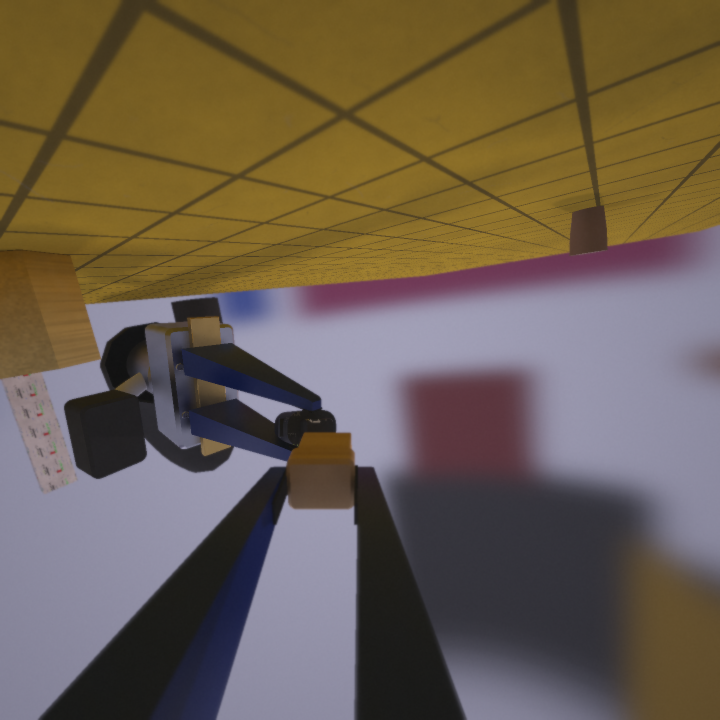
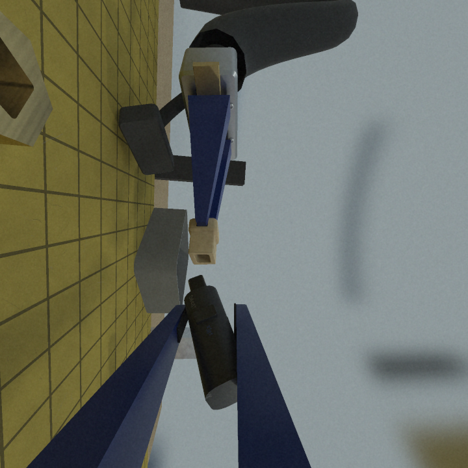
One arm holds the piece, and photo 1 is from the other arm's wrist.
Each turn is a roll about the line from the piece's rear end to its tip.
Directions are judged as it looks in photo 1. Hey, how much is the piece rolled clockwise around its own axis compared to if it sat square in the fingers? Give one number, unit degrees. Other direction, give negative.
8
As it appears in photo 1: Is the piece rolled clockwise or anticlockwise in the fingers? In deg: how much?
8 degrees clockwise
